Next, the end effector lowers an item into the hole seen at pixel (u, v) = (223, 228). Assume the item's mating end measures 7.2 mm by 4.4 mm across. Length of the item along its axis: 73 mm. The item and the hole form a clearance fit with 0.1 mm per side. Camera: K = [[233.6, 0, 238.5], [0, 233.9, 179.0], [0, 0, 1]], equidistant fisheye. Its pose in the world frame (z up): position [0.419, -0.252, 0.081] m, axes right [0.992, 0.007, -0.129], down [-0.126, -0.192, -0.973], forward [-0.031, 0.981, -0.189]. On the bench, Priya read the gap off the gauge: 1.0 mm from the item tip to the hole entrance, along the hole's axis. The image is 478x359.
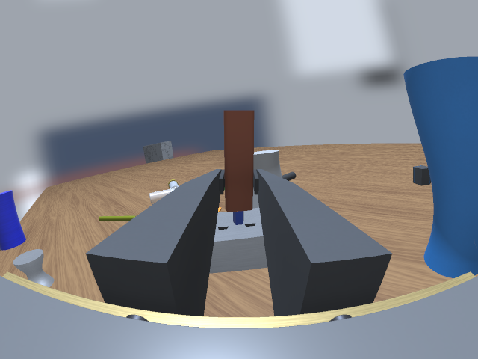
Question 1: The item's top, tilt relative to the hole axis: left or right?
Right

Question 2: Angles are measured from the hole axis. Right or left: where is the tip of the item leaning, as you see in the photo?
left

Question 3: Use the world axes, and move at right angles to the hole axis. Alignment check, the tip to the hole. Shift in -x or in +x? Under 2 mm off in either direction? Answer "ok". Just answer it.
-x

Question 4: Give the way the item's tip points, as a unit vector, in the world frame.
[-0.13, 0.10, -0.99]

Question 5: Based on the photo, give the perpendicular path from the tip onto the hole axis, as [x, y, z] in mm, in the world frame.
[-10.7, -3.0, 0.0]

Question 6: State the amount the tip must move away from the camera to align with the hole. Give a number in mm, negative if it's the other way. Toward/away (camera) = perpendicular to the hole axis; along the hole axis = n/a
-1.9

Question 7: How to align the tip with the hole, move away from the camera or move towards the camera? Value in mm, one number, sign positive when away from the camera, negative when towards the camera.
-1.9

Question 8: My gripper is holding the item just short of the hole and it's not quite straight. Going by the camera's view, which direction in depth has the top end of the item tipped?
Toward the camera

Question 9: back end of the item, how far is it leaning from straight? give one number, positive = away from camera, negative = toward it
-7°

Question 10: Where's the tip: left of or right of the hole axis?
Right

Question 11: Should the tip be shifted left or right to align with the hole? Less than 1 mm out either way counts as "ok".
Left

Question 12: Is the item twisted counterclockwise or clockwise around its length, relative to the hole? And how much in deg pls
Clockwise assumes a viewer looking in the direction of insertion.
Can't tell exactly from this view: somewhere between 16 deg clockwise and 27 deg counterclockwise. A closer look or another angle would help.
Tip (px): (238, 223)
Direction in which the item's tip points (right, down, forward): [0.00, 0.96, 0.29]
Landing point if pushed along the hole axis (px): (239, 224)
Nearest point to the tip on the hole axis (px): (222, 226)
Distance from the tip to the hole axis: 11.1 mm
